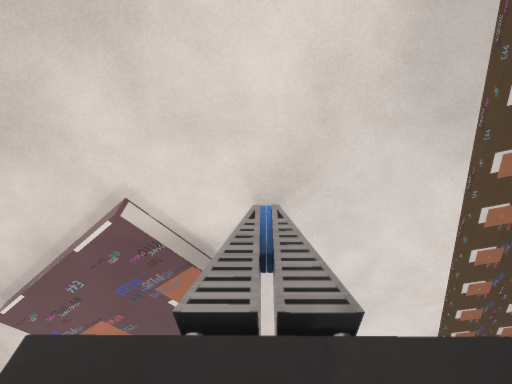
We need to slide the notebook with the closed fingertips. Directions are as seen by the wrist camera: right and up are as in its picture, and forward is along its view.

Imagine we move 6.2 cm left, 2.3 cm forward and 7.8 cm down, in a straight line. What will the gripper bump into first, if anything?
Nothing
